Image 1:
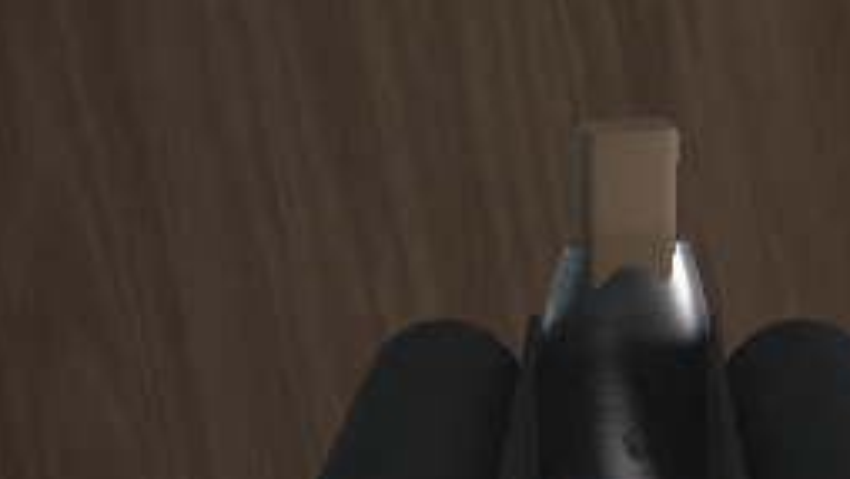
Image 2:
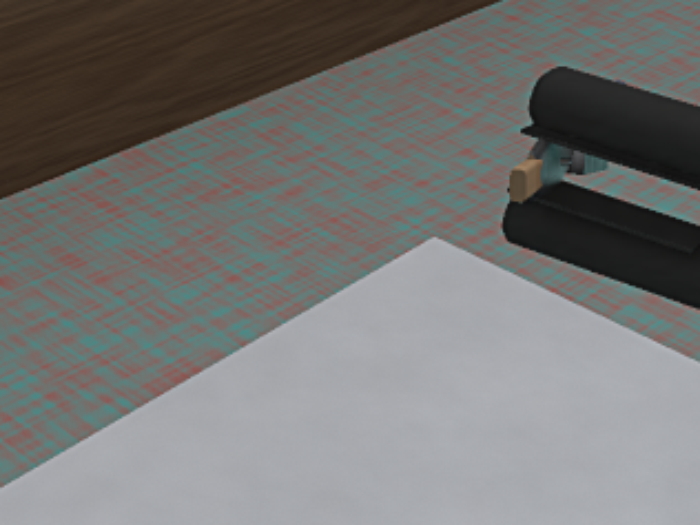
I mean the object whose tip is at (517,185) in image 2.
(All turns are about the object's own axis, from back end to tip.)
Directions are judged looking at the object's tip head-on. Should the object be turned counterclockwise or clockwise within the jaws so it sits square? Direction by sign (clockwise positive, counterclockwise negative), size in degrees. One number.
11
